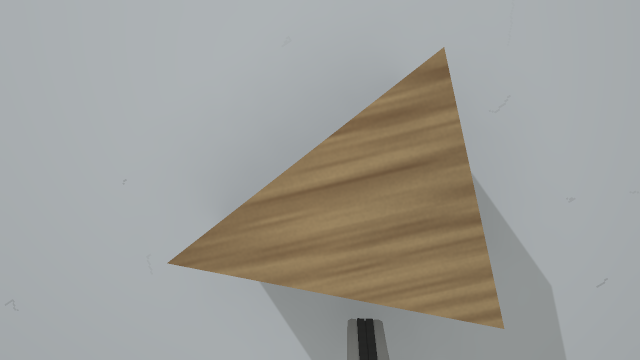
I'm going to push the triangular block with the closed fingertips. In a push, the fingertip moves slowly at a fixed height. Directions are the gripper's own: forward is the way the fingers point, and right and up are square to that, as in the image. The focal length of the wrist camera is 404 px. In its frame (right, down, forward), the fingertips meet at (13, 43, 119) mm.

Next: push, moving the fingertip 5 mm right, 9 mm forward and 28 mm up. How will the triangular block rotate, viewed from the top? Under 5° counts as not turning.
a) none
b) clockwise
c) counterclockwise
c
